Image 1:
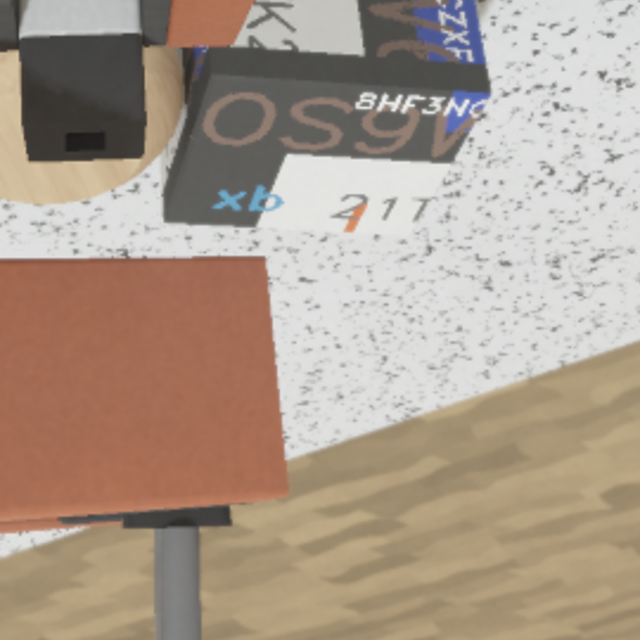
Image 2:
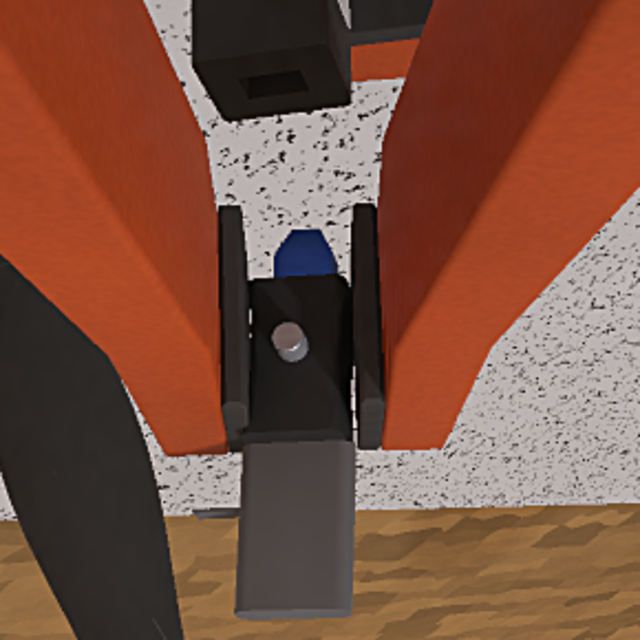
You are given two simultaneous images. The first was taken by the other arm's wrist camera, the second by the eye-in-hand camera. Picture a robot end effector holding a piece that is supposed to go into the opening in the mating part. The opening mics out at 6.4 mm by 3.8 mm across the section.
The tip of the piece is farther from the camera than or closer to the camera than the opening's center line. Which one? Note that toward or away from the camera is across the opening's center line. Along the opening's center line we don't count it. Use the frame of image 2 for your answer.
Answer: farther

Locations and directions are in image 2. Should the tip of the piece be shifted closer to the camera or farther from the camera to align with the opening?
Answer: closer

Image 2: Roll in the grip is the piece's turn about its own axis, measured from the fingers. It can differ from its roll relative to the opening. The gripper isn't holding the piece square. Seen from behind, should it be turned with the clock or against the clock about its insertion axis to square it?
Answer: It should be turned with the clock.

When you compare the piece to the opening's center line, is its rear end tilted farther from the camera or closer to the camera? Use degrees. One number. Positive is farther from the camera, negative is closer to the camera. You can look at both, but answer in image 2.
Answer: -1

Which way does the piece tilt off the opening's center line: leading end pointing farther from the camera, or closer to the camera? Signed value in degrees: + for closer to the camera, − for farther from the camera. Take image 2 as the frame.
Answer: -1

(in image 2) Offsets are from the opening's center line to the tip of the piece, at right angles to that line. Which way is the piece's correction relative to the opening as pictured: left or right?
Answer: Left

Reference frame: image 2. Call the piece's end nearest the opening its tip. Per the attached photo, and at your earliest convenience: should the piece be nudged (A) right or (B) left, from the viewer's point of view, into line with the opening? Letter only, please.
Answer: B

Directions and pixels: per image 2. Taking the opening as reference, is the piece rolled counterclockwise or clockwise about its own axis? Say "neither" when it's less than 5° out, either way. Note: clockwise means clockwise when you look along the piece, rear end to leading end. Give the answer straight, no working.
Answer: neither

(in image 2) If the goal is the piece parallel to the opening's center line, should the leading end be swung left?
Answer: yes
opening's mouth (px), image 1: (85, 141)
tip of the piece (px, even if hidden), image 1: (172, 268)
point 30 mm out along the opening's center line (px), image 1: (98, 462)
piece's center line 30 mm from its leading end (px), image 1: (177, 602)
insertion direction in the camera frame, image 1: [-0.06, -0.97, 0.22]
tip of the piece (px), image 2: (307, 233)
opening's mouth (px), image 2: (273, 84)
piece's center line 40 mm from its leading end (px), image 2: (293, 612)
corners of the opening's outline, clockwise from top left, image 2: (237, 78), (300, 69), (309, 90), (248, 99)
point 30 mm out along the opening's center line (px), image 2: (279, 365)
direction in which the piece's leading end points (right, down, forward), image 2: [0.01, -0.96, 0.28]
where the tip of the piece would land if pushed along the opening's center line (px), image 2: (304, 121)
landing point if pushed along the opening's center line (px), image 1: (165, 135)

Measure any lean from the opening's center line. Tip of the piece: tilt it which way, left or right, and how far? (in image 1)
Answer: 2° to the left

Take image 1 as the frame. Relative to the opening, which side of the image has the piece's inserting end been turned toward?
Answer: Right
